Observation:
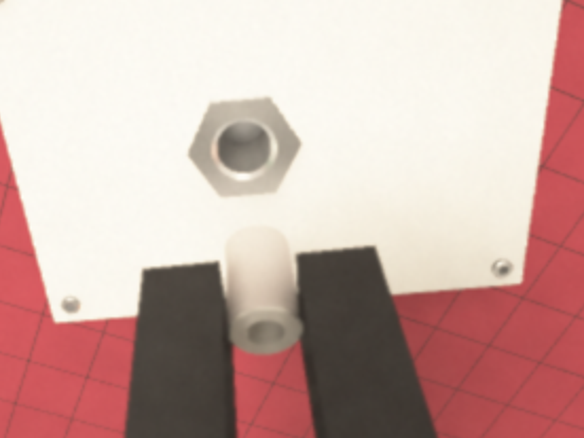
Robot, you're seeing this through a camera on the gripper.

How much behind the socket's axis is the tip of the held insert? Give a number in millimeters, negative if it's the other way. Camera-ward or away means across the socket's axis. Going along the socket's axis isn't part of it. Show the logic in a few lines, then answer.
Tip at [256, 249], socket at [244, 149]
Gap along the axis ≈ 28.5 mm
Pushed straight in, it lands at [249, 187]
Its miss has a component of 37.7 px away from the viewer
Scale that way ≈ 4.21 px/mm
Offset = 37.7 / 4.21 = 9.0 mm
=> 9.0

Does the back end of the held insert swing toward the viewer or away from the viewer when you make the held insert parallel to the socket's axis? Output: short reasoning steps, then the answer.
If it were straight, the held insert would be seen about 29° from end-on
It's seen about 44° from end-on
Its back end leans 44 - 29 = 15° away from the viewer, so its tip points toward the viewer
=> Toward

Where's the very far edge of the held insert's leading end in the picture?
[259, 271]

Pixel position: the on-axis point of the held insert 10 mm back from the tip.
[260, 289]

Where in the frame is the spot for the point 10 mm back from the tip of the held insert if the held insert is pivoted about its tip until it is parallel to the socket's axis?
[260, 278]

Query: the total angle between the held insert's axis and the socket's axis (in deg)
14
